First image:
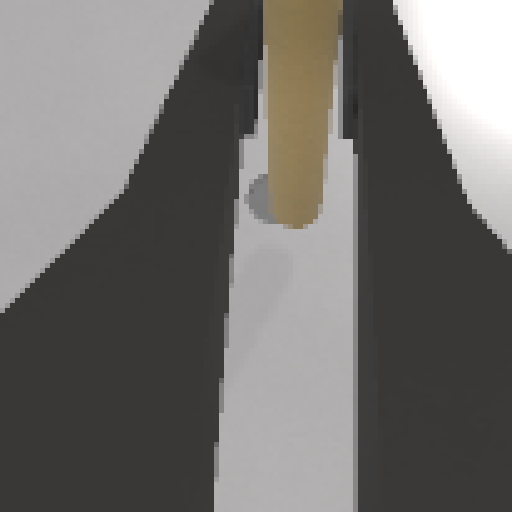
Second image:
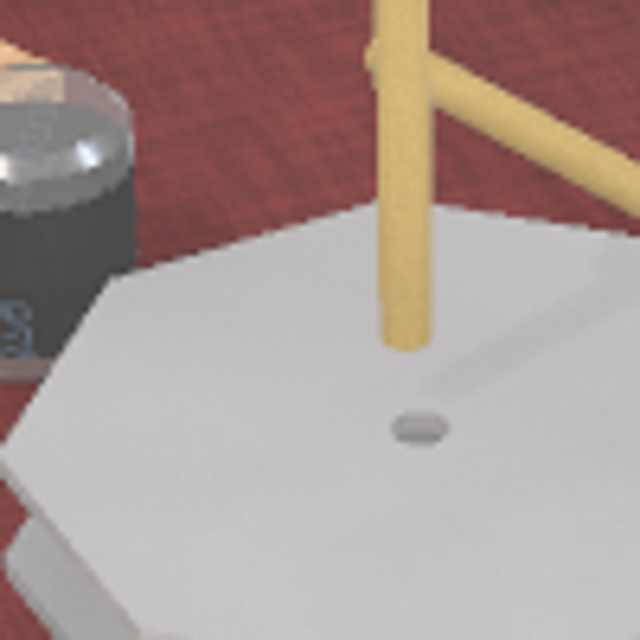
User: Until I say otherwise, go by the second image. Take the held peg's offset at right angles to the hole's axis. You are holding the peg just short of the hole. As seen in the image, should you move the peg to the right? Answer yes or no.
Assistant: Yes
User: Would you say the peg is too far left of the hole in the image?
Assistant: Yes
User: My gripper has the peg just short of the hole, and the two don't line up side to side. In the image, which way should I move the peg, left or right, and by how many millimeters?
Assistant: Right, 1.5 mm
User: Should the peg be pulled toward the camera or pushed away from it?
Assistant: pulled
